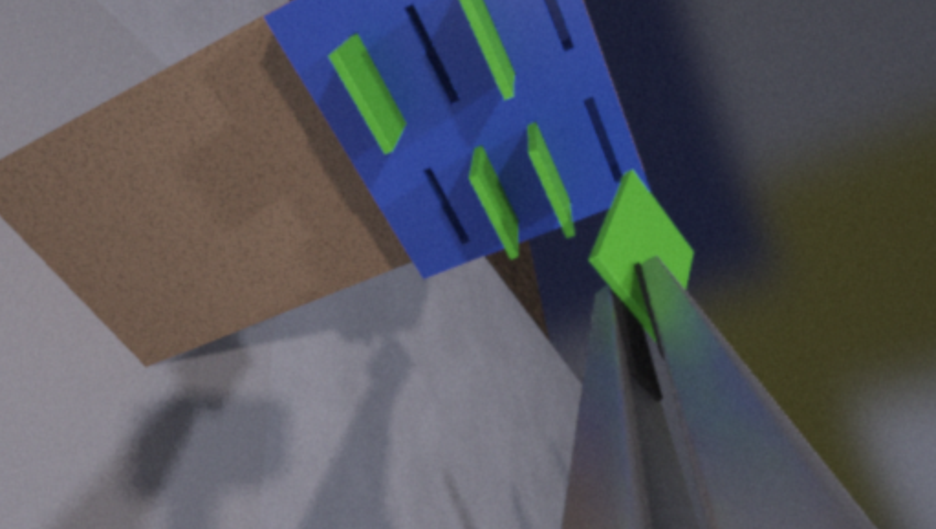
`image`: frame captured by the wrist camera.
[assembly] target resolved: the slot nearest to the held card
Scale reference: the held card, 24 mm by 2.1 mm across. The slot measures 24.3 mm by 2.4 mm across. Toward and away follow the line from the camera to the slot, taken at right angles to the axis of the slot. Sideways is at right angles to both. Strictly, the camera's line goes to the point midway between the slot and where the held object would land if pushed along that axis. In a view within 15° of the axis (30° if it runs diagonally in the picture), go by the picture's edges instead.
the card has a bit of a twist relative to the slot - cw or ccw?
ccw
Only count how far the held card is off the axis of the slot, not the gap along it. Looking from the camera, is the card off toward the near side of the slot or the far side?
Far side
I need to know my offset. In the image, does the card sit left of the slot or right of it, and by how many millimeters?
Right of it, 6.1 mm
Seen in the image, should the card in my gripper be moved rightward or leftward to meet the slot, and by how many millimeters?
Leftward, 6.1 mm
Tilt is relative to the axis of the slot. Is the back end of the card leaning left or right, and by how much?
Left, 20°
